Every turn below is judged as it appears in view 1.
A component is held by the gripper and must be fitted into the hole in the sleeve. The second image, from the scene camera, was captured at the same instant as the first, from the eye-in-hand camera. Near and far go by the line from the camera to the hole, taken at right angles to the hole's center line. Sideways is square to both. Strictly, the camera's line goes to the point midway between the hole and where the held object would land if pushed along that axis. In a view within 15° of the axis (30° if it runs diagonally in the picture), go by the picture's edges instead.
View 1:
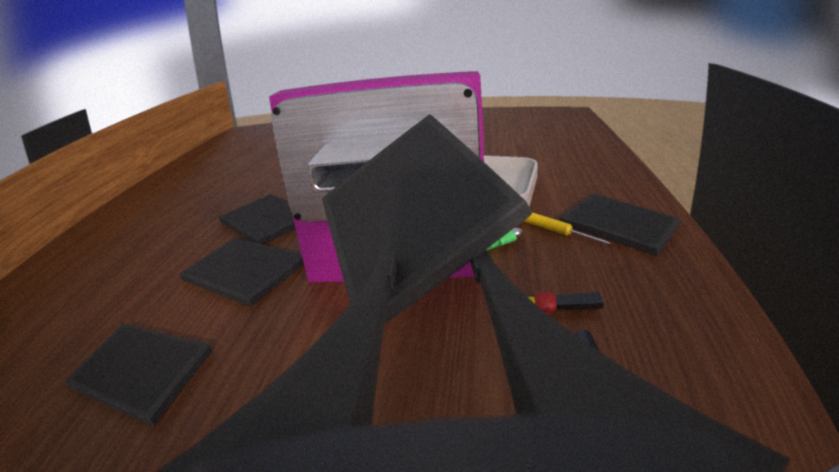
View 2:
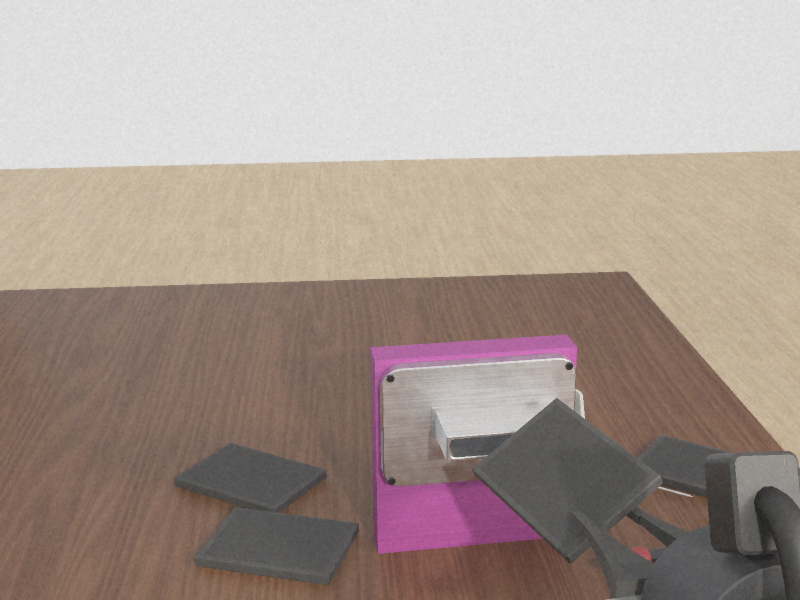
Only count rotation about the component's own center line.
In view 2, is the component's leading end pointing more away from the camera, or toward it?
Away
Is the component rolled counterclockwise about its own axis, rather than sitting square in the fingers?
Yes
